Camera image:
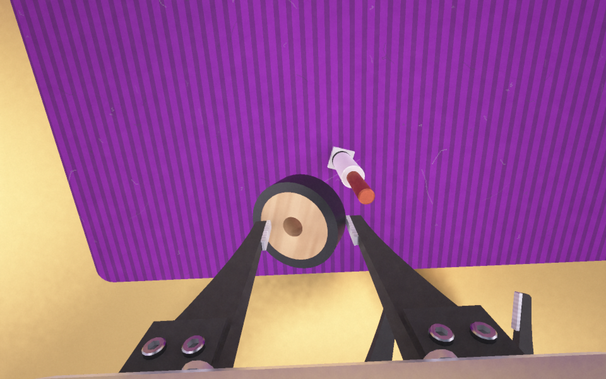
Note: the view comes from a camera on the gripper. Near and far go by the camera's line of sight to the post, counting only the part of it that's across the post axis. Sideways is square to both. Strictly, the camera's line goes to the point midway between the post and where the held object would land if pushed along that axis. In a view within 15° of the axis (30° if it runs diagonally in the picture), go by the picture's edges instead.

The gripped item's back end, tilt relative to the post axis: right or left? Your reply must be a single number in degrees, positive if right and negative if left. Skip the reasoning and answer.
-21

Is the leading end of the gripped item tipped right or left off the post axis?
right

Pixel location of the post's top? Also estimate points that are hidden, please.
[366, 197]

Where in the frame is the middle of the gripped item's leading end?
[304, 214]

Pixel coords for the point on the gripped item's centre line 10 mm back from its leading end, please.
[296, 222]

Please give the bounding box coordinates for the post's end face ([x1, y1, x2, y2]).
[359, 190, 373, 203]

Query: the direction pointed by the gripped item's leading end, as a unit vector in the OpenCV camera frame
[0.39, -0.28, 0.87]

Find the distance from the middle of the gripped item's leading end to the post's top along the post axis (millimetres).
18.3

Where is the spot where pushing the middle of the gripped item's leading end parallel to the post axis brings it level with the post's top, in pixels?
[304, 201]
